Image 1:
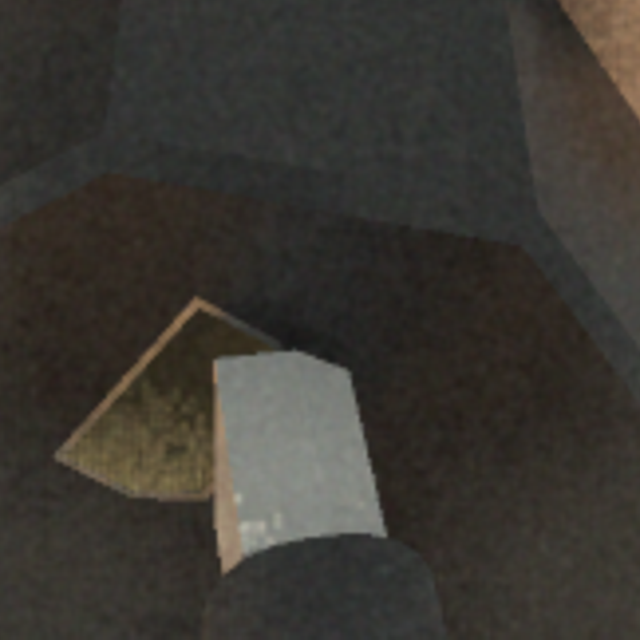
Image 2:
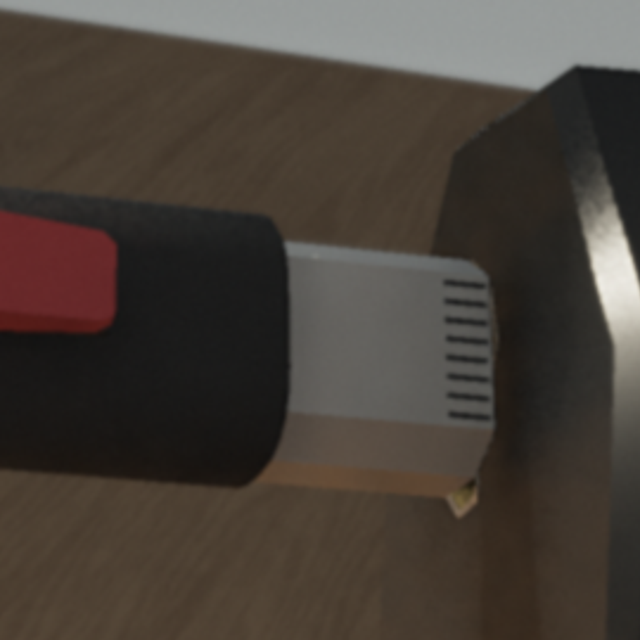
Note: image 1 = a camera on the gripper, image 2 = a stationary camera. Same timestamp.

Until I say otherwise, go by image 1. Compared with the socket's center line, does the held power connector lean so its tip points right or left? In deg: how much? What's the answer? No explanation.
left, 8.6 degrees

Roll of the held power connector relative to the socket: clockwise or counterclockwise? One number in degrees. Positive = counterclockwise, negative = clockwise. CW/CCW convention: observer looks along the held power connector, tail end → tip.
34.9

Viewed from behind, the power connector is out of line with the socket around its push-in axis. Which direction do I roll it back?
Clockwise
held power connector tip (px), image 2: (469, 371)
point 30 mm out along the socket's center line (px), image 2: (97, 372)
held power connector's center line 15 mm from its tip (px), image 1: (311, 605)
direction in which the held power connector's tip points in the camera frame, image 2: [0.94, 0.10, 0.32]
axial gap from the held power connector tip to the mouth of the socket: 0.19 cm
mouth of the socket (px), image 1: (189, 413)
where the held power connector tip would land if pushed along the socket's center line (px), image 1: (281, 416)
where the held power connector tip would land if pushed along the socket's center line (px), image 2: (492, 373)

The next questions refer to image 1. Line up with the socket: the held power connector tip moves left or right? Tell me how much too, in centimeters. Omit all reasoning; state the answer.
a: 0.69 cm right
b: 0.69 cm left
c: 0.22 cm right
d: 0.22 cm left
b

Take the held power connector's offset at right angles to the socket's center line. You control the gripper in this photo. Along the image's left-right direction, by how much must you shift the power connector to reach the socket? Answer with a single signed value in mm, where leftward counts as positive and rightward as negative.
+6.9 mm
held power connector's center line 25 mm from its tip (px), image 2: (161, 342)
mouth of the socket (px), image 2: (471, 396)
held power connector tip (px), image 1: (280, 435)

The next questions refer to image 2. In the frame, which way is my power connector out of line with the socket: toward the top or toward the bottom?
top

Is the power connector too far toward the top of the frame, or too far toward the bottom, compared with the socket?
Too far toward the top
